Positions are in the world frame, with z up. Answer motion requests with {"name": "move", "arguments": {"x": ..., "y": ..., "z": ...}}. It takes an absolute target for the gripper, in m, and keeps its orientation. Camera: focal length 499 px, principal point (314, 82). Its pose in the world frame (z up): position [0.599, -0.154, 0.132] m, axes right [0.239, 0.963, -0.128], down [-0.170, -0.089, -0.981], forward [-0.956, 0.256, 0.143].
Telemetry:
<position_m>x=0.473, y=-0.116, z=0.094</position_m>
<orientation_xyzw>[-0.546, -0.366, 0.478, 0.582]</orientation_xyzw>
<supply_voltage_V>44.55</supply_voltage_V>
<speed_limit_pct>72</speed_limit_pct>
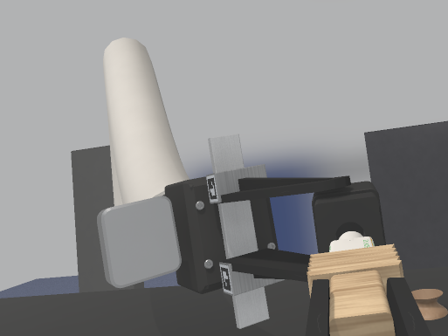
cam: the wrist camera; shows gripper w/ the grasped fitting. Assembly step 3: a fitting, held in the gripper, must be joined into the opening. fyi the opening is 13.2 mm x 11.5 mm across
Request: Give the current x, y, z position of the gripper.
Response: x=0.473, y=-0.116, z=0.094

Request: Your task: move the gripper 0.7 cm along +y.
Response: {"name": "move", "arguments": {"x": 0.473, "y": -0.109, "z": 0.094}}

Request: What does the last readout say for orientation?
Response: [-0.546, -0.366, 0.478, 0.582]

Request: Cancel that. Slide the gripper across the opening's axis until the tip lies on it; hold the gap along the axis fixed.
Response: {"name": "move", "arguments": {"x": 0.473, "y": -0.116, "z": 0.094}}
